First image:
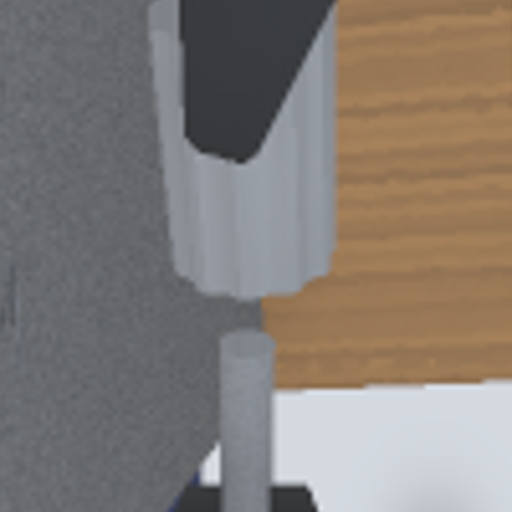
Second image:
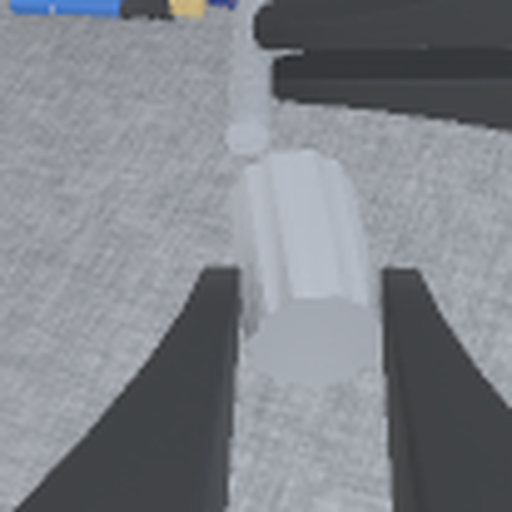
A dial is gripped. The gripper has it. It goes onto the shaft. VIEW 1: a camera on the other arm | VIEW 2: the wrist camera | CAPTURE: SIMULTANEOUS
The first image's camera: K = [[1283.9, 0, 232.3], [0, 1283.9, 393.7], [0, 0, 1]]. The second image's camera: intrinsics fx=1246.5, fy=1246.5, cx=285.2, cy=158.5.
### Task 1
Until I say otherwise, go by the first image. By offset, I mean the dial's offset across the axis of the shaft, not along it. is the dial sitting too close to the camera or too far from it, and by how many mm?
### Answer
too close to the camera, 6.0 mm
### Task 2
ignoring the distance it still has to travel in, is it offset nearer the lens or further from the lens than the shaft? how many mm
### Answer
nearer the lens, 6.0 mm
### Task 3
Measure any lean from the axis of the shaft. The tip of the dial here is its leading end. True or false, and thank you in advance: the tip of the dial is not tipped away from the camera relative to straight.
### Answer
False
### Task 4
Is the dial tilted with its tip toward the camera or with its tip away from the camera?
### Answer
It's tilted 7° with its tip away from the camera.
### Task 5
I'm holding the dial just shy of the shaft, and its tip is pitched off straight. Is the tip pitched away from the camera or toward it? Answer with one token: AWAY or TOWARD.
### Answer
AWAY
